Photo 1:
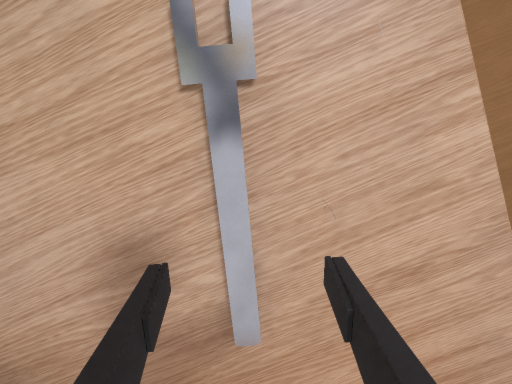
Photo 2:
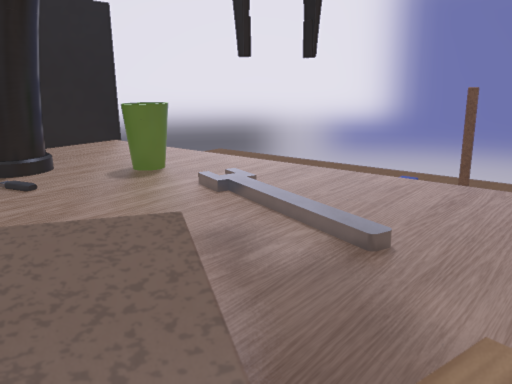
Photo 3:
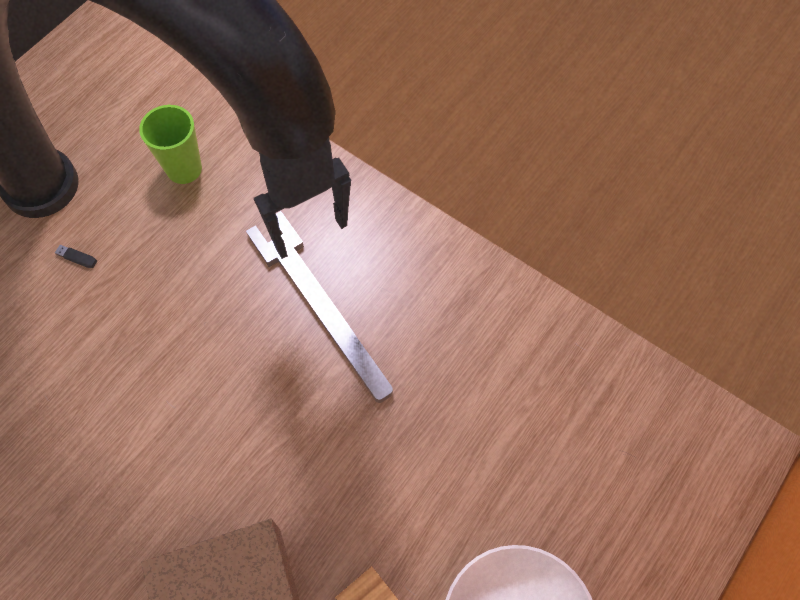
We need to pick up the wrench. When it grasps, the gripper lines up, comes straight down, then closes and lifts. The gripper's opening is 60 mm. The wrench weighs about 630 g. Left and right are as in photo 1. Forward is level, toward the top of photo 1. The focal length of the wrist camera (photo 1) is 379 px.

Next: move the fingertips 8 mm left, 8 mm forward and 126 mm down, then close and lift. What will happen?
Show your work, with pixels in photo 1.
Open fingertips: [188, 165] and [275, 162]
Their height above the table: 7 mm
Way in: clear.
The fingers overlap it by 5 mm from their tips.
Width at the pads: 21 mm
Once gripped, the pads press on it head-on.
Weight: about 630 g
Center of mass: [230, 180], 12 mm horizontally from the middle of where it's gripped
The pads can hold that.
Answer: It's held firmly, and lifts cleanly.
